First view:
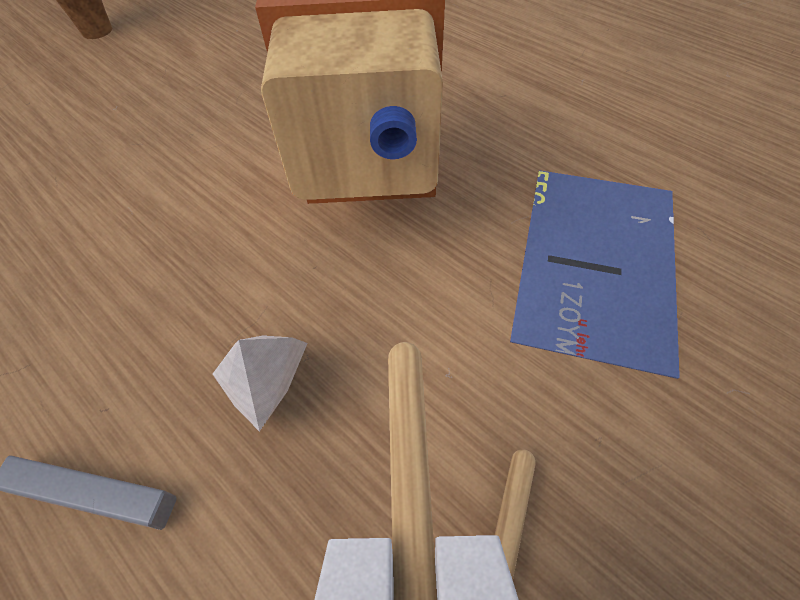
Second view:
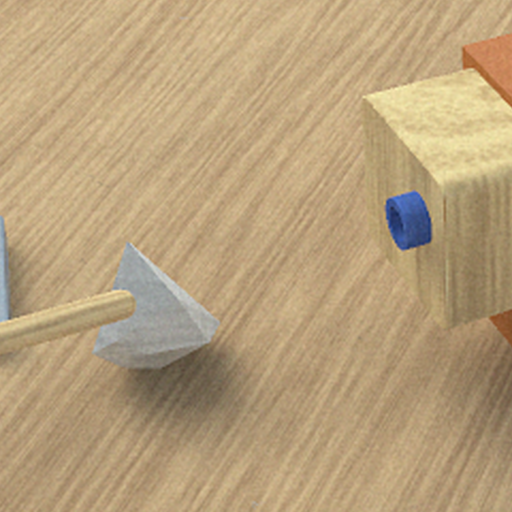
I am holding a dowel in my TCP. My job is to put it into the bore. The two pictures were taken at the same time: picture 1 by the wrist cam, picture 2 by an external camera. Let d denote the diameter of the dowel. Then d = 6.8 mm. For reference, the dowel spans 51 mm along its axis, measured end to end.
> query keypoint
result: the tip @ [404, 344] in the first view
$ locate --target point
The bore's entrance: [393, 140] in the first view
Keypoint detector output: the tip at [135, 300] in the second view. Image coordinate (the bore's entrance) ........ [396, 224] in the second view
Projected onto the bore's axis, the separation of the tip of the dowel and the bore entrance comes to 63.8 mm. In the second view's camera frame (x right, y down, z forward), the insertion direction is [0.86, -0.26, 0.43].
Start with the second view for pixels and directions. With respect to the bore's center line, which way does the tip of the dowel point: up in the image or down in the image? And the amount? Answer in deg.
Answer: 1° down

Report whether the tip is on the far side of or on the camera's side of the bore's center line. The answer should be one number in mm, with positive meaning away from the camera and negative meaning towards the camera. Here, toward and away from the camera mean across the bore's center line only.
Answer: 0
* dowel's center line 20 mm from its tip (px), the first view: [408, 440]
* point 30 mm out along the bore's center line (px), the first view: [397, 221]
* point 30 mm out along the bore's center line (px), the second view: [277, 259]
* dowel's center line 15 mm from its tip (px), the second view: [69, 319]
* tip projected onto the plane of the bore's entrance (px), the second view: [396, 224]
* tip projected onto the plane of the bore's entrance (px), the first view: [393, 140]

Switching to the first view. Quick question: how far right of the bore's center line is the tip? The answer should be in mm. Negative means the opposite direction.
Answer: 0
